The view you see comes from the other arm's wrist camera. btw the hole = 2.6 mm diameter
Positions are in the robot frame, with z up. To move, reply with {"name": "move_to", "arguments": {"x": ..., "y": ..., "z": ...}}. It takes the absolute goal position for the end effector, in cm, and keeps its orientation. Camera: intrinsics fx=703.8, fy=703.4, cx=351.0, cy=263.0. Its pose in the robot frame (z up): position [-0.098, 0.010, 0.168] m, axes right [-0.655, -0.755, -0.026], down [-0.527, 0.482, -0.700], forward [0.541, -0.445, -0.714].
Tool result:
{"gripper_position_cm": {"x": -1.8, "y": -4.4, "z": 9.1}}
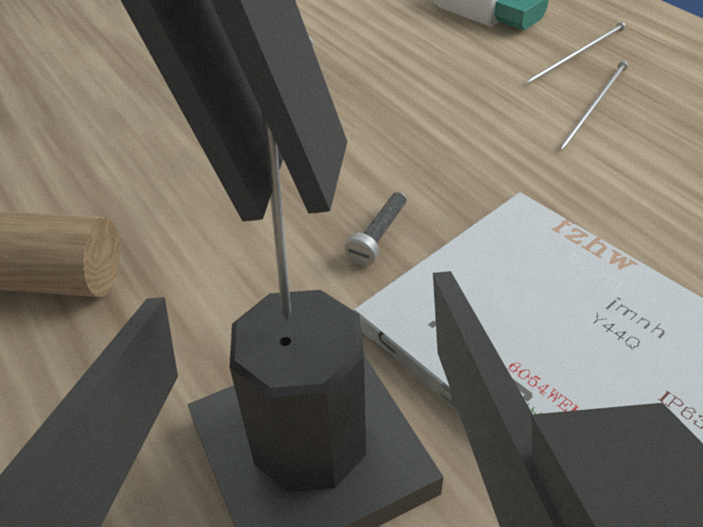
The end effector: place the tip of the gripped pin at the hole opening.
{"name": "move_to", "arguments": {"x": -2.0, "y": -4.2, "z": 8.8}}
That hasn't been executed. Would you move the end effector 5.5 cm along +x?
{"name": "move_to", "arguments": {"x": 3.7, "y": -4.4, "z": 9.1}}
